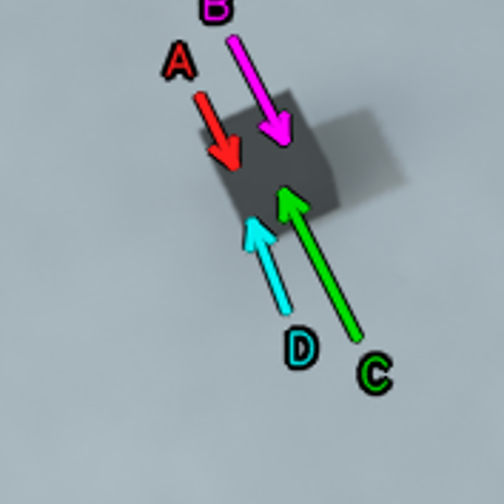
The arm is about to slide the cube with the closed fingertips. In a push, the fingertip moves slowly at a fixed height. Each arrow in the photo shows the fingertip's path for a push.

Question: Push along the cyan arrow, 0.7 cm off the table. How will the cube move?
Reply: It slides, and turns clockwise by about 45° (seen from above).
